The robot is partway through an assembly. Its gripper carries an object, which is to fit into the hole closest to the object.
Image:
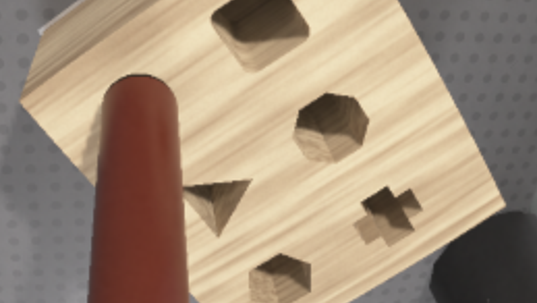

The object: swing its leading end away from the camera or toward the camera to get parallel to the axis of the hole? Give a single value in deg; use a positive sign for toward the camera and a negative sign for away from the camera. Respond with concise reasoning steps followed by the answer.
If it were straight, the object would be seen about 24° from end-on
It's seen about 35° from end-on
Its tail end leans 35 - 24 = 11° away from the camera, so its leading end points toward the camera
So: -11
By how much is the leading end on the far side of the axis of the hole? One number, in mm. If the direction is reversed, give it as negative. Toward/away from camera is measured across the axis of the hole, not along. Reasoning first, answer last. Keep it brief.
Leading end at (139, 108), hole at (139, 108)
Gap along the axis ≈ 6.7 mm
Pushed straight in, it lands at (139, 98)
Its miss has a component of 9.9 px toward the camera
Scale that way ≈ 3.32 px/mm
Offset = 9.9 / 3.32 = 3.0 mm
So: -3.0
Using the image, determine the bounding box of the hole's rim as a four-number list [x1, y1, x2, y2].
[101, 73, 176, 141]
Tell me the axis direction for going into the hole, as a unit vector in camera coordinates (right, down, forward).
[-0.02, -0.46, 0.89]
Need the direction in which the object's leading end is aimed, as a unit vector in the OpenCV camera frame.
[0.00, -0.61, 0.79]
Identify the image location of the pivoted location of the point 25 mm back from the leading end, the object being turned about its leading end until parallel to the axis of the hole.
(140, 152)
